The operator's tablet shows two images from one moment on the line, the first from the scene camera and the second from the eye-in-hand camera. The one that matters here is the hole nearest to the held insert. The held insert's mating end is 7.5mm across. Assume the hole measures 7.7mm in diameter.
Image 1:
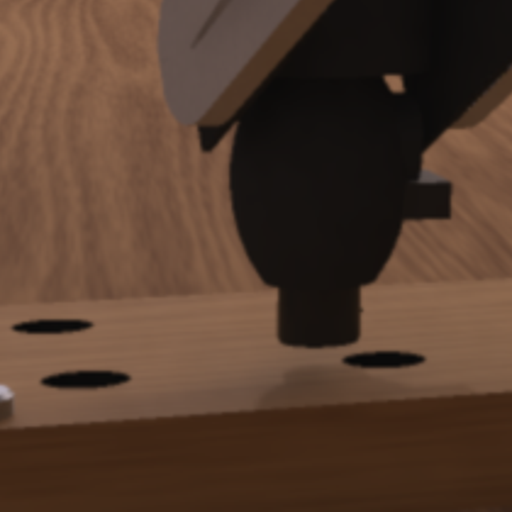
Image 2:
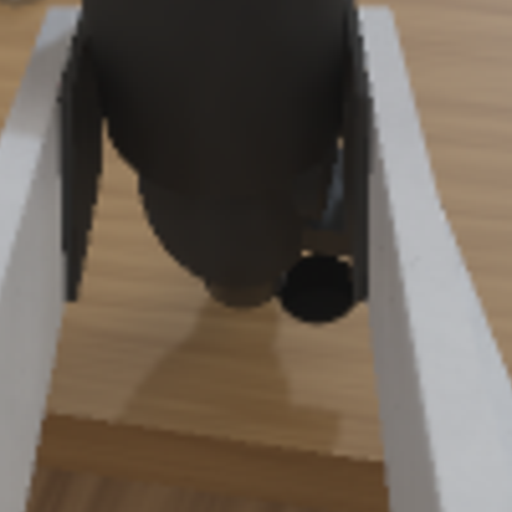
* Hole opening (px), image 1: (384, 359)
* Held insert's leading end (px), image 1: (319, 340)
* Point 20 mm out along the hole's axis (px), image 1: (386, 146)
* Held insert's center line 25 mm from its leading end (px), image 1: (321, 67)
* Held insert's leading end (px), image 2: (244, 276)
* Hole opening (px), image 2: (318, 288)
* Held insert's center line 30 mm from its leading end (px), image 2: (220, 59)
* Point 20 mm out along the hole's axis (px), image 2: (309, 153)
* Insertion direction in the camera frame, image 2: [0.06, 0.63, 0.77]
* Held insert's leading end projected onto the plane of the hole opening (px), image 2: (246, 292)
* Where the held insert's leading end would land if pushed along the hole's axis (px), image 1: (318, 367)

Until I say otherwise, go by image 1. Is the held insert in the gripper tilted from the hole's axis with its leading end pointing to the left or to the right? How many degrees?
0°

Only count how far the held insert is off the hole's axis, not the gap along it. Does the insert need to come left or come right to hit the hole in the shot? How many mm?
Right, 6 mm

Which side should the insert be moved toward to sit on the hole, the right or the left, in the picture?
right

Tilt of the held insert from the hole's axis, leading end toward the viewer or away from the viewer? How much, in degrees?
0°

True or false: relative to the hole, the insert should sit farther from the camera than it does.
True

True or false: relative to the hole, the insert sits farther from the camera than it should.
False

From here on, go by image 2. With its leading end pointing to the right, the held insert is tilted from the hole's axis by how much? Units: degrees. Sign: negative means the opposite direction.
0
